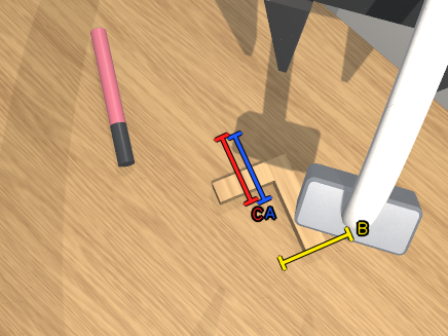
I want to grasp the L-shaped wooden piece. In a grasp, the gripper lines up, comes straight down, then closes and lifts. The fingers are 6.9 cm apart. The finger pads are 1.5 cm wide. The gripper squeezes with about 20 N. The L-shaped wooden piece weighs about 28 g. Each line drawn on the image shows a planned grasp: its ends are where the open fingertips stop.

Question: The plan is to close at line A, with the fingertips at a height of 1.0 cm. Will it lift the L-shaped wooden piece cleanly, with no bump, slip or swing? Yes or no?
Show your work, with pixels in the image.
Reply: Open fingertips: (234, 135) and (264, 200)
Way in: clear.
The fingers overlap it by 0.6 cm from their tips.
Width at the pads: 2.0 cm
Once gripped, the pads press on it head-on.
Weight: about 28 g
Center of mass: (275, 196), 2.7 cm horizontally from the middle of where it's gripped
The pads can hold that.
Answer: Yes
